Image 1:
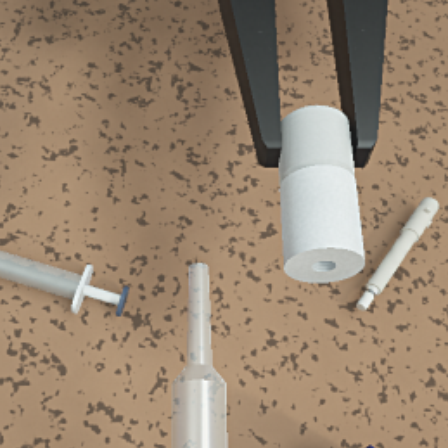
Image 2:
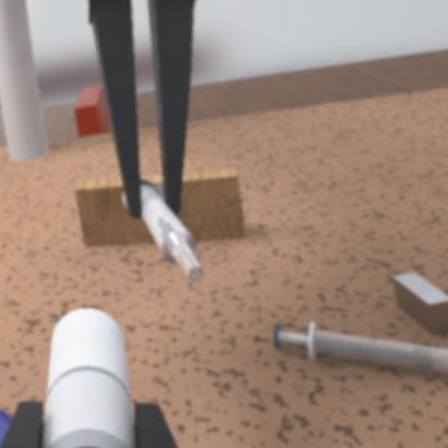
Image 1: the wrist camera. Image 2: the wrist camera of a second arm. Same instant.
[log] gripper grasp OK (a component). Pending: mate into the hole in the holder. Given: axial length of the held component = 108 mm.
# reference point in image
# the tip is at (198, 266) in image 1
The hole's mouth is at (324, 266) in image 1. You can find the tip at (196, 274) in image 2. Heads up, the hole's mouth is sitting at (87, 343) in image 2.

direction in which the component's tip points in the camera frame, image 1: [0.01, -0.96, 0.28]
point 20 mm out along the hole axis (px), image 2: (87, 296)

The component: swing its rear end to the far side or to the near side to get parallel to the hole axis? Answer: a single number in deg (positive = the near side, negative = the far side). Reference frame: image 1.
+9

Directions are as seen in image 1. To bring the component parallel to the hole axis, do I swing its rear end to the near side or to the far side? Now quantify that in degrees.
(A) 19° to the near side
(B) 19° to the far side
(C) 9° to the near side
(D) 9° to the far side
C
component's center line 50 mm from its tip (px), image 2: (162, 223)

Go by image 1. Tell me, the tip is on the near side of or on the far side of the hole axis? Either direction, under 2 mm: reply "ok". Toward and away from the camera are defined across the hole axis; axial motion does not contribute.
near side

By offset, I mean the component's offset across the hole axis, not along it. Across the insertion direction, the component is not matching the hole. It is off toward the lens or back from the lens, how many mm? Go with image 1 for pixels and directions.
Toward the lens, 15.5 mm.
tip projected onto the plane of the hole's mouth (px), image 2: (202, 288)
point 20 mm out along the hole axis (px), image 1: (332, 361)
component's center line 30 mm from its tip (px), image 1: (199, 436)
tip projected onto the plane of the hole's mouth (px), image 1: (199, 234)
